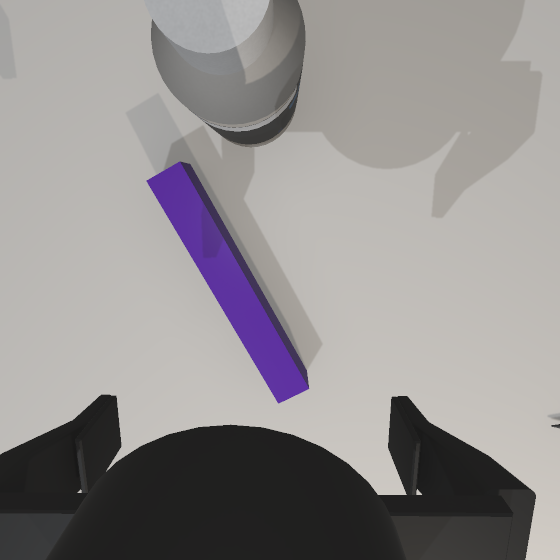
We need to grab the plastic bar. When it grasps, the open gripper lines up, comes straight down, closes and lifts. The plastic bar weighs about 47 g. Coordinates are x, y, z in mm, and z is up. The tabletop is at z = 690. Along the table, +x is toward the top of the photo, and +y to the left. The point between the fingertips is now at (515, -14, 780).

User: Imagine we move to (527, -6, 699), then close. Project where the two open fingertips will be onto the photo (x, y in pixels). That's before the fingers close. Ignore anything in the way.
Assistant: (161, 316) and (335, 317)

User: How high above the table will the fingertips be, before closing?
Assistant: 9 mm

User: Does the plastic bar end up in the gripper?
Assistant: Yes.

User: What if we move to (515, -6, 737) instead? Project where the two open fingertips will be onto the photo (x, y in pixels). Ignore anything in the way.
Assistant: (139, 367) and (347, 368)
